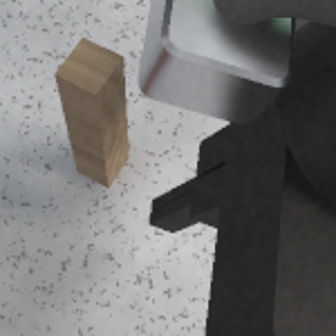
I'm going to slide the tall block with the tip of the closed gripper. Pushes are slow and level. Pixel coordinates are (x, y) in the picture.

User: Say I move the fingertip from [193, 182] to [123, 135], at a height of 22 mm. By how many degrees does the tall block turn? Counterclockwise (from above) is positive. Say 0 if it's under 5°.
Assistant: 25
